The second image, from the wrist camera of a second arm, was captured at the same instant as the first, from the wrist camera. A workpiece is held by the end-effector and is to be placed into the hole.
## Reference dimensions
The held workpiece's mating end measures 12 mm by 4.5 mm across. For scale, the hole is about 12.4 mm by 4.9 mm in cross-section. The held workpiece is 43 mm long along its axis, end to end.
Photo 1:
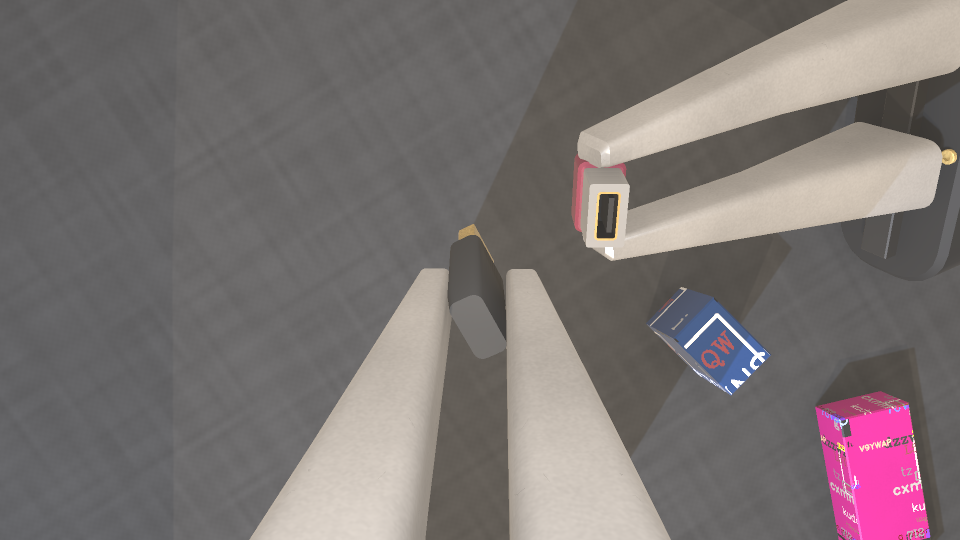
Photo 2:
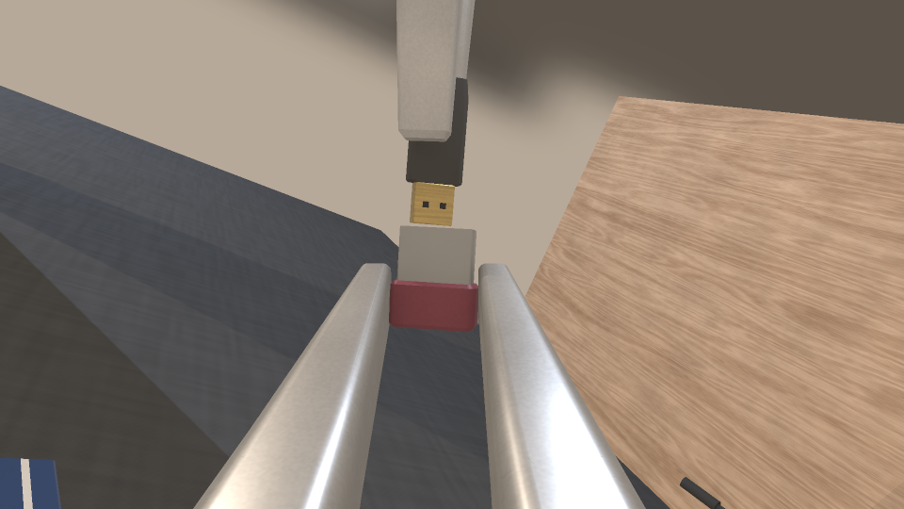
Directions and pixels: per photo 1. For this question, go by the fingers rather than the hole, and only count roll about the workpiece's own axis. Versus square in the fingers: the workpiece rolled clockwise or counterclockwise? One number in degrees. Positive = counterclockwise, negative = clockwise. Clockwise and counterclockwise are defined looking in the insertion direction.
26

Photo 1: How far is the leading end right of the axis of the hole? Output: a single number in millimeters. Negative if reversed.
-35

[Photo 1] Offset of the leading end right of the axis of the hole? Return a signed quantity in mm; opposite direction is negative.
-35

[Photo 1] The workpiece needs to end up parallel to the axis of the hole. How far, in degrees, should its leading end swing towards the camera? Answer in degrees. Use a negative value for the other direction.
1

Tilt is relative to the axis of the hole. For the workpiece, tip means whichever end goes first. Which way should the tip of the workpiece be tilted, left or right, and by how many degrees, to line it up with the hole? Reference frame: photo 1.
Right, 2 degrees

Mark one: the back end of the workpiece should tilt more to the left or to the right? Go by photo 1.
left

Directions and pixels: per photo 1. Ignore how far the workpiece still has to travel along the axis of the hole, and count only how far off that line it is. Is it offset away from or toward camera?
Away

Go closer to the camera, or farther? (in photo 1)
Closer.

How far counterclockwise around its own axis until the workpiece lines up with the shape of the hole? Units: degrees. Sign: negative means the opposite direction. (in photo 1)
-26

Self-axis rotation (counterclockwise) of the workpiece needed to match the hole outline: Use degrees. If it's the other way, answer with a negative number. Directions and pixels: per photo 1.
-26
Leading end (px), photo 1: (476, 245)
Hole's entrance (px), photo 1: (607, 216)
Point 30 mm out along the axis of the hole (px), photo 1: (627, 267)
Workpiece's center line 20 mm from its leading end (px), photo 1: (477, 278)
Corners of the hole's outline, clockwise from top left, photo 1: (599, 193), (618, 193), (614, 238), (596, 238)
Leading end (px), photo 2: (430, 224)
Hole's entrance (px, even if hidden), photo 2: (439, 228)
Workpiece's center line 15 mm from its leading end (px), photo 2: (434, 173)
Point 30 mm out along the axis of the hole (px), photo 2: (446, 105)
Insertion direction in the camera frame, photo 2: [-0.06, 1.00, 0.00]
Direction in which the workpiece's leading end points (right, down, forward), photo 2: [-0.08, 1.00, 0.04]
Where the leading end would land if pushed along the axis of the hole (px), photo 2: (430, 232)
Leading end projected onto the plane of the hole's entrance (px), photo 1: (476, 242)
